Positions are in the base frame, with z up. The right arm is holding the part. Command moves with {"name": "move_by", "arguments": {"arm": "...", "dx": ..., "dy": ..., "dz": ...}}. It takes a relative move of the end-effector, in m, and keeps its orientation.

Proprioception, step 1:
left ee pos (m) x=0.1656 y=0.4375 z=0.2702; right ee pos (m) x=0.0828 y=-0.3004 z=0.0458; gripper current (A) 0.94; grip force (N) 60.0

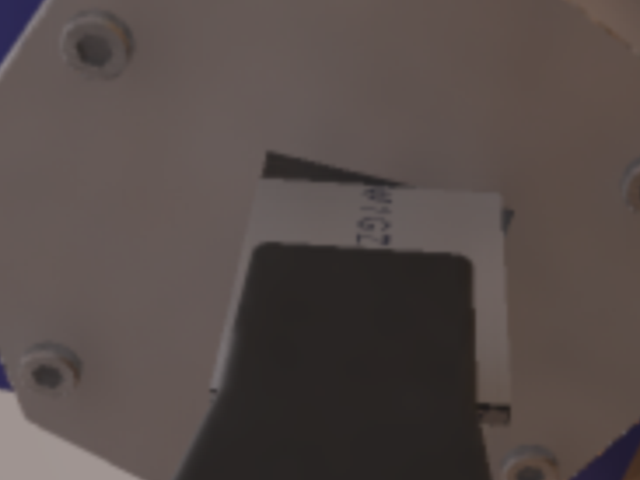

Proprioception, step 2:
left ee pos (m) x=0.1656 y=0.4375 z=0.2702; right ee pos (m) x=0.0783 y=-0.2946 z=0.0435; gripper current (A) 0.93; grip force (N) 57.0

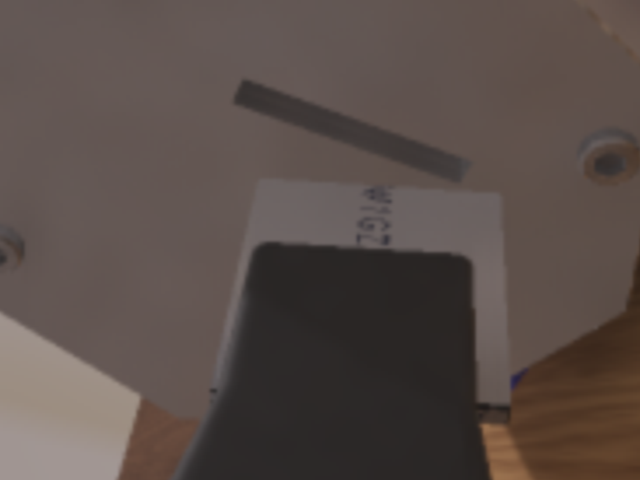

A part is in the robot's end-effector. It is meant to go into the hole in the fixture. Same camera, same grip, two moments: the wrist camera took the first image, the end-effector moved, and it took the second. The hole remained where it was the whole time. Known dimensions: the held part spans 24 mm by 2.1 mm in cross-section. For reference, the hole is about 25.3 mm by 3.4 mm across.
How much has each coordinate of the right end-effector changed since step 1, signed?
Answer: x=-0.0045 y=0.0058 z=-0.0023
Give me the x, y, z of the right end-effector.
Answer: x=0.0783 y=-0.2946 z=0.0435
